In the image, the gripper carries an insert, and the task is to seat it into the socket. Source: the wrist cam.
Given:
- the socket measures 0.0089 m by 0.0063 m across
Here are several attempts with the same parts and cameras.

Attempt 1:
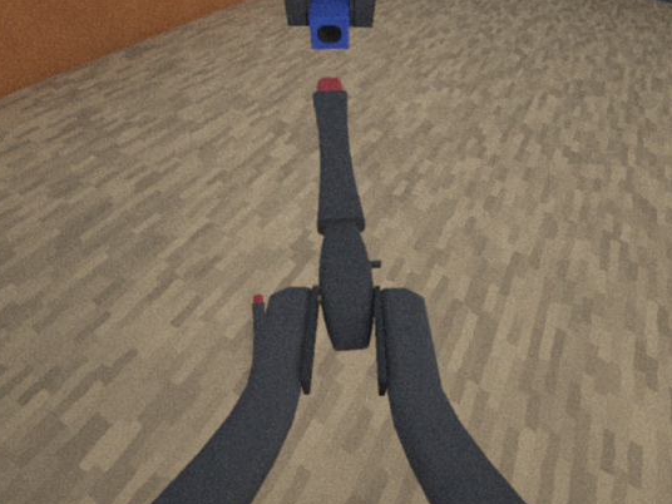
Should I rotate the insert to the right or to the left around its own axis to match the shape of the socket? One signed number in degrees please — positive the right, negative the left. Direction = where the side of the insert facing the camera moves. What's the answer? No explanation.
0

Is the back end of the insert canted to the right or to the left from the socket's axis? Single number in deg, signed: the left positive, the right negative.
-5

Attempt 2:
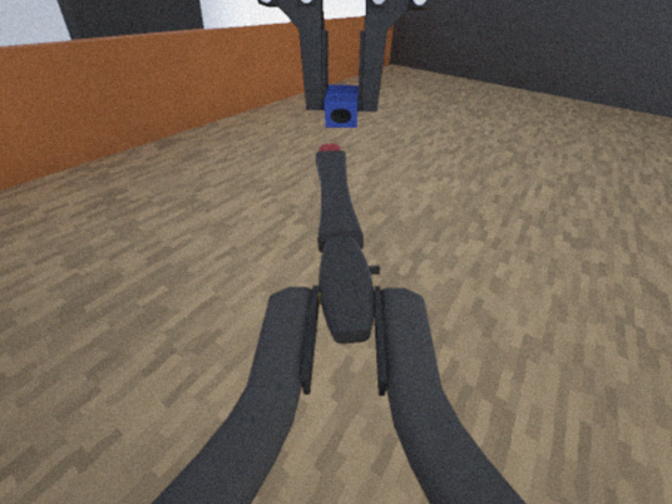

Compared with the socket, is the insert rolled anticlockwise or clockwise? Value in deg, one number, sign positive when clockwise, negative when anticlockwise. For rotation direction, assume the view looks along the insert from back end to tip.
0

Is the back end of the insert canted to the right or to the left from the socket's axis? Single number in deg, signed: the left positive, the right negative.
-6

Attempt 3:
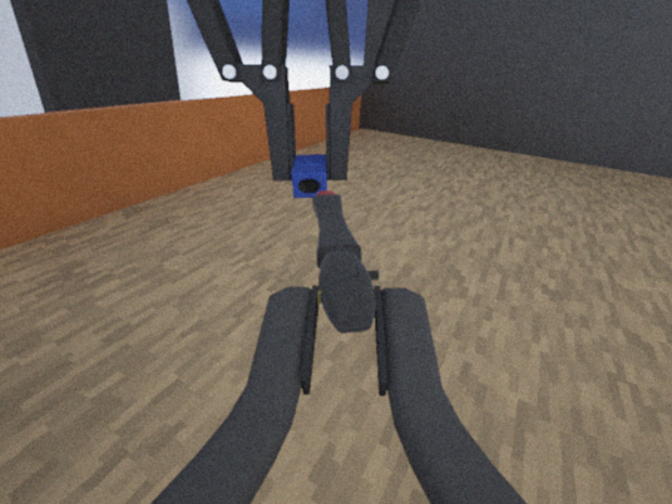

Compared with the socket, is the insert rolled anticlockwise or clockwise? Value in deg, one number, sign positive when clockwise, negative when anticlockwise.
0

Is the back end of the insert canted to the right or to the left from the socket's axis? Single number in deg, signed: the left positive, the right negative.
-3

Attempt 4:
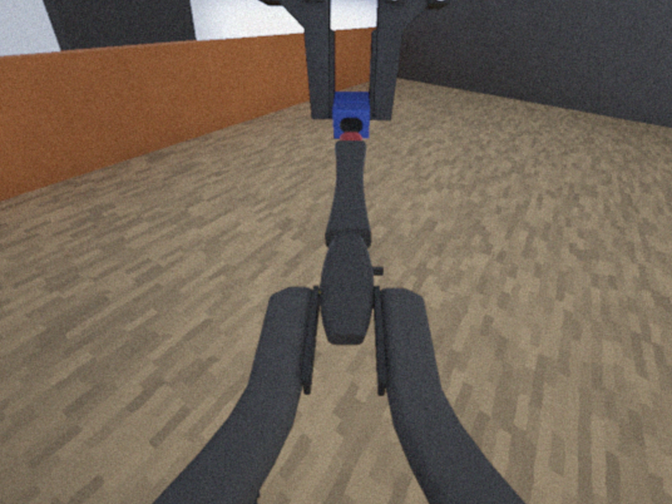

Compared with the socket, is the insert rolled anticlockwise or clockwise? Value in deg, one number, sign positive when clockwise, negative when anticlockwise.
0

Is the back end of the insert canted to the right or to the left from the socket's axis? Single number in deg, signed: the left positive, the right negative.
0

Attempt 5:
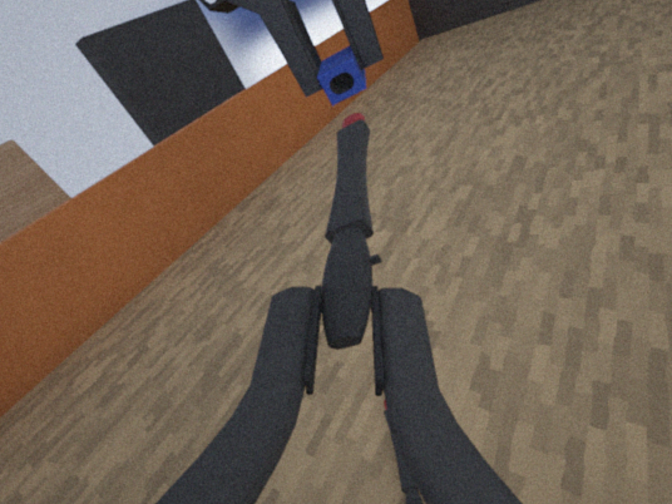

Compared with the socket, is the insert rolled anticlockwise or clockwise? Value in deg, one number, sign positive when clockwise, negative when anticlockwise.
-3

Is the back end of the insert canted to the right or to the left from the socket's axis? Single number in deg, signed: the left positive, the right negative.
0

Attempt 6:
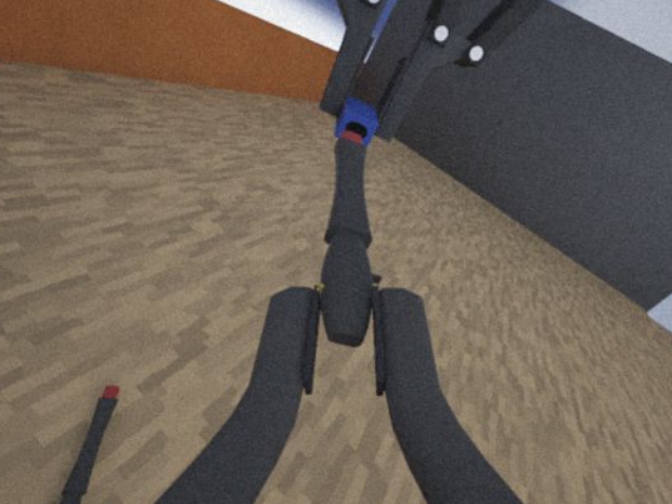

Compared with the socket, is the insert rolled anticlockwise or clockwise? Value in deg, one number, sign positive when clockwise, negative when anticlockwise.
-3

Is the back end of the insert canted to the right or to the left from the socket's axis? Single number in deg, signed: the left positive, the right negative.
1

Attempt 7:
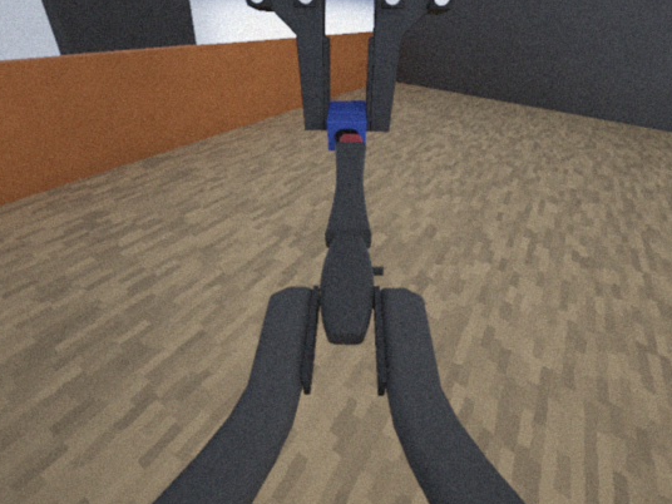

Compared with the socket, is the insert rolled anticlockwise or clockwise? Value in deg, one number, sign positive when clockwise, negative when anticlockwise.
0

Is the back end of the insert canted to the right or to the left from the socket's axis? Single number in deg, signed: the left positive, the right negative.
0

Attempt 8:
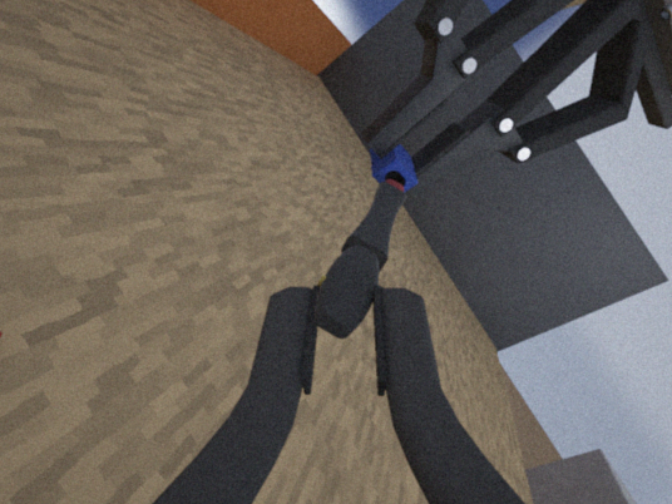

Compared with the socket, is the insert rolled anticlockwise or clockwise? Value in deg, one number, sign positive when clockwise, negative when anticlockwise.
-24

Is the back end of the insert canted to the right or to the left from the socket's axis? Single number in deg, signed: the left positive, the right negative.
10
